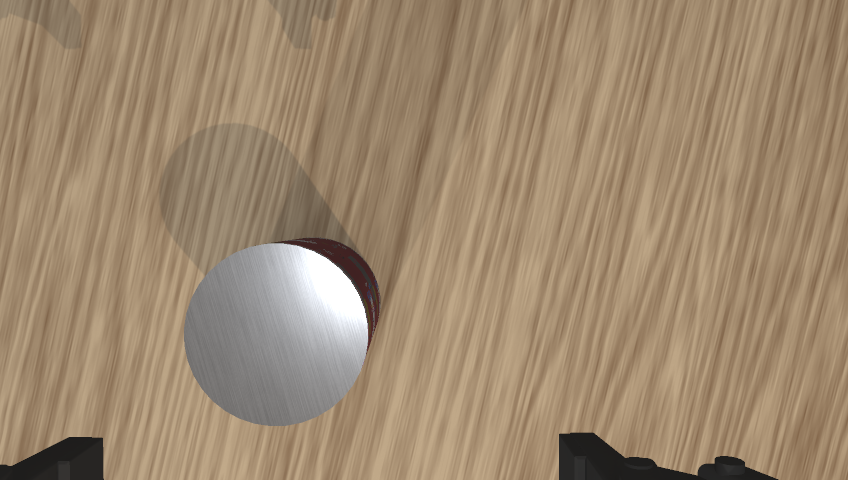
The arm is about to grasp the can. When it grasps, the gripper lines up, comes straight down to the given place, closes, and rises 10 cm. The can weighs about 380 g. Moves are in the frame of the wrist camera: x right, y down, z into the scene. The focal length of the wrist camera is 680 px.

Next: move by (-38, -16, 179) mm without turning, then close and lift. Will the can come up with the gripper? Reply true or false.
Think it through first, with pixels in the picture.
Open fingertips: (203, 306) and (400, 305)
Their height above the table: 68 mm
Way in: clear.
The fingers overlap it by 42 mm from their tips.
Width at the pads: 73 mm
Once gripped, the pads press on it head-on.
Weight: about 380 g
Center of mass: (298, 316), 7 mm horizontally from the middle of where it's gripped
The pads can hold that.
Answer: true
